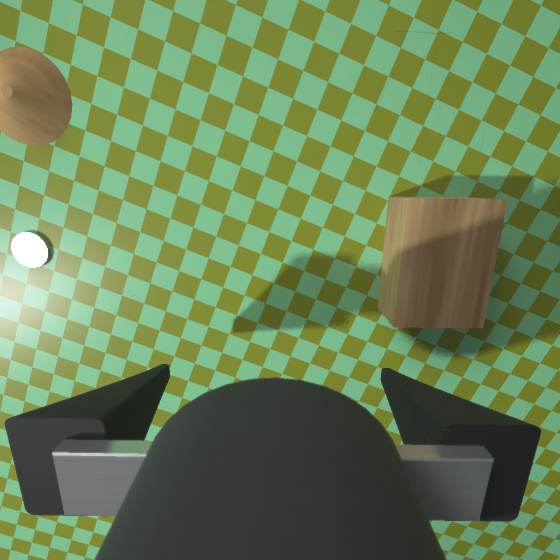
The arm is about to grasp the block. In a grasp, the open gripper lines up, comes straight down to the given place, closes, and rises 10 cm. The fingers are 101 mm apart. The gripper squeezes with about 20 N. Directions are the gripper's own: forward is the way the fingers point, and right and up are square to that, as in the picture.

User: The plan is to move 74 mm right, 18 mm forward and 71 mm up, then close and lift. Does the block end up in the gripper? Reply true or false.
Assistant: true

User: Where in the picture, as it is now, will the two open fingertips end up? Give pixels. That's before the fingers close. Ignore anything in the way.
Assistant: (329, 219) and (542, 223)

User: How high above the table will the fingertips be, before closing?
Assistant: 11 mm

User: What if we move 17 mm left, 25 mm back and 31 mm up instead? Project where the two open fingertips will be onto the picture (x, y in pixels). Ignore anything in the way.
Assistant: (97, 332) and (363, 337)

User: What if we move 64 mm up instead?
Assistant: (159, 237) and (396, 241)
